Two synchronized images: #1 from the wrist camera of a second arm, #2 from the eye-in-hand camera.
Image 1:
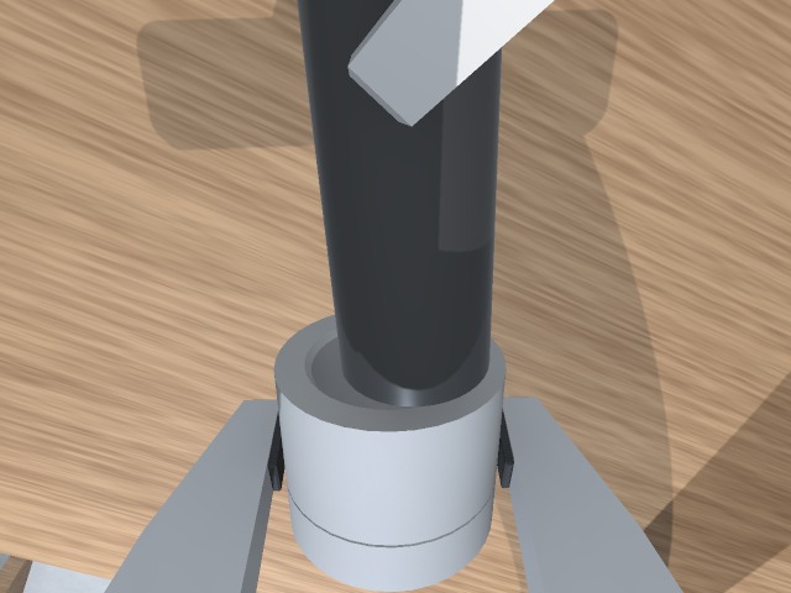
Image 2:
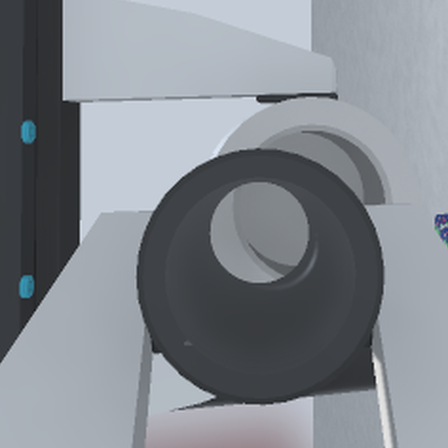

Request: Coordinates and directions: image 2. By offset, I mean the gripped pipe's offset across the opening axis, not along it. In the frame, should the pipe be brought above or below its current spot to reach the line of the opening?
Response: Above
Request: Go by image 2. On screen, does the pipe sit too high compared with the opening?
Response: No
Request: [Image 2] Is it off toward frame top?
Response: No
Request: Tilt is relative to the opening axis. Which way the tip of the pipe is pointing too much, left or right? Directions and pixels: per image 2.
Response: It points too much to the right.
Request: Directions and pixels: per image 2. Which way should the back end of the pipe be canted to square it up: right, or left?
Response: It should be canted right.
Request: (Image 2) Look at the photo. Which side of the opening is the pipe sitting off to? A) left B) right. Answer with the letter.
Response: A
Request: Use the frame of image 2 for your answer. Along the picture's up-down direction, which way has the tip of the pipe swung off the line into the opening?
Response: Downward
